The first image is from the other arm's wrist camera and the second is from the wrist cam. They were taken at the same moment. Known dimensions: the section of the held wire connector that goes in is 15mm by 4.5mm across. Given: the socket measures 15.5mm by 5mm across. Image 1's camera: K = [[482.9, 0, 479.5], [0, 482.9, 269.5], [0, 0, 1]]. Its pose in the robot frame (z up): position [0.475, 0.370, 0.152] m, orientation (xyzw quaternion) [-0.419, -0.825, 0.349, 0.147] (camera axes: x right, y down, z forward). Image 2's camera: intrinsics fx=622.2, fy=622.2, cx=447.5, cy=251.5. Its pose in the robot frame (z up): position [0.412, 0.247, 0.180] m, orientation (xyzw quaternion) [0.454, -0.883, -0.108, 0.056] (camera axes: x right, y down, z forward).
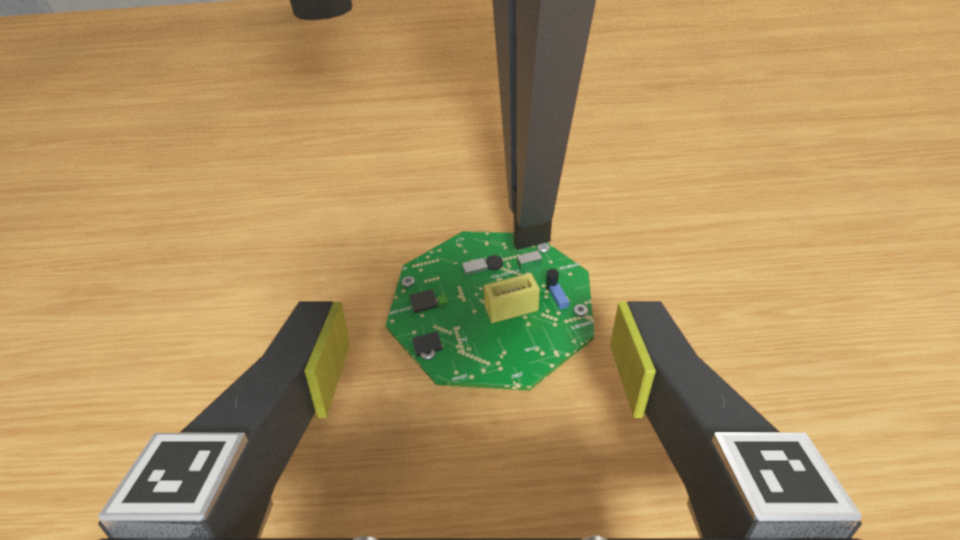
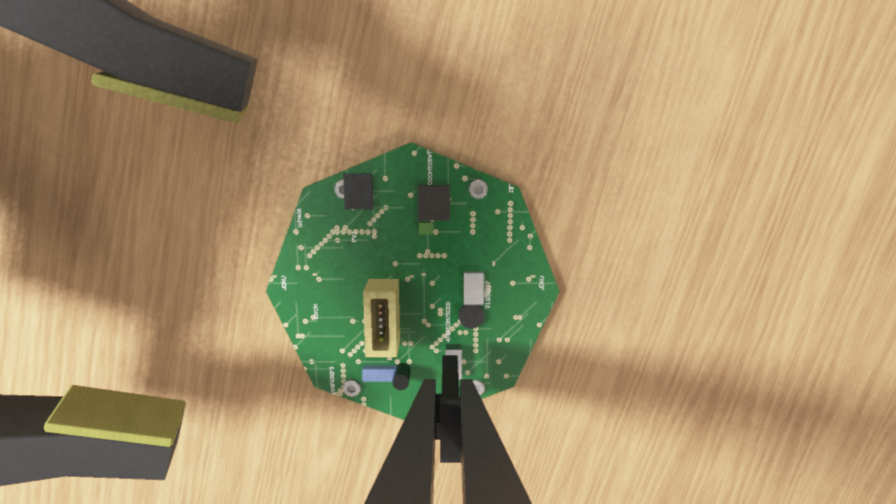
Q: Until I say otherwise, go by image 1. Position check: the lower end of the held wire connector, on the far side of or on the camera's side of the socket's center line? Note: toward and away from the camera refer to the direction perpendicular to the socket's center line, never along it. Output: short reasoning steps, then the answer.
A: Image 1: tip at [532, 243], socket at [511, 287]
Image 2: tip at [450, 379], socket at [380, 324]
Let g be the gap along the axis, d the offset away from image 1's camera, and s the offset to the right in image 1
s ≈ 7.9 mm
In image 1 it looks 18.2 mm out along the axis: 0.67 g + 0.74 d - 0.02 s = 18.2
In image 2 it looks 23.5 mm across the axis (right is positive): 1.0 d - 0.07 s = 23.5
Solving: g = 0.8 mm, d = 24.1 mm
So: Far side
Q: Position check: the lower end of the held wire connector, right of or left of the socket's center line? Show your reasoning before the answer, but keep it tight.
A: Tip at [532, 243], socket at [511, 287]
Gap along the axis ≈ 0.8 mm
Pushed straight in, it lands at [532, 244]
Its miss has a component of 19.8 px right
Scale that way ≈ 2.52 px/mm
Offset = 19.8 / 2.52 = 7.9 mm
So: Right
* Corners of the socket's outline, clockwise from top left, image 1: [489, 287], [528, 277], [532, 286], [494, 297]
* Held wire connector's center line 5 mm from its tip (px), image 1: [532, 234]
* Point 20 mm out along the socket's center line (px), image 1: [511, 248]
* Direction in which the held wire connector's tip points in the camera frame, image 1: [0.05, 0.70, 0.71]
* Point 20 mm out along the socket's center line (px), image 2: [371, 353]
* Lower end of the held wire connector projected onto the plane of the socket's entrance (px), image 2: [450, 377]
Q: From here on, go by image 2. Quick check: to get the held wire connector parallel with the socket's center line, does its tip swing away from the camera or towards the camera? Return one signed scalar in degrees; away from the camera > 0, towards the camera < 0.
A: 0
